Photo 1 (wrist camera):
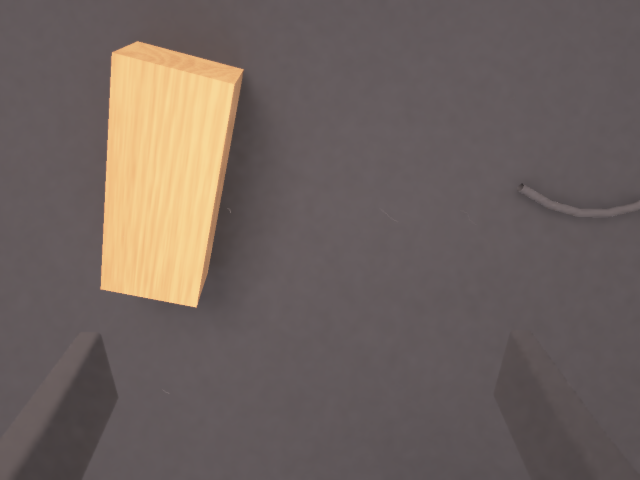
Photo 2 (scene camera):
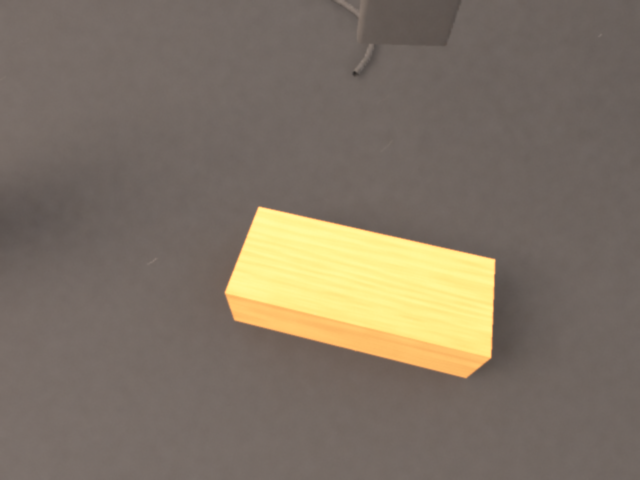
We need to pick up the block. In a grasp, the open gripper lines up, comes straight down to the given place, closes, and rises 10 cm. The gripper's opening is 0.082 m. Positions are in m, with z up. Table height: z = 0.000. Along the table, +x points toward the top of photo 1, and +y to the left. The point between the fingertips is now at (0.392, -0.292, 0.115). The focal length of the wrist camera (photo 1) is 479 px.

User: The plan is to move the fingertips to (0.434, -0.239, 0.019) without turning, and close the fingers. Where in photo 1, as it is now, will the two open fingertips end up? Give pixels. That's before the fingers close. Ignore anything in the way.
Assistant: (26, 71) and (269, 73)

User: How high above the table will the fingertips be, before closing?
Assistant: 0.019 m

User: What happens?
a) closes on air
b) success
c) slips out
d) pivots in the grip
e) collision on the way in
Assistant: b
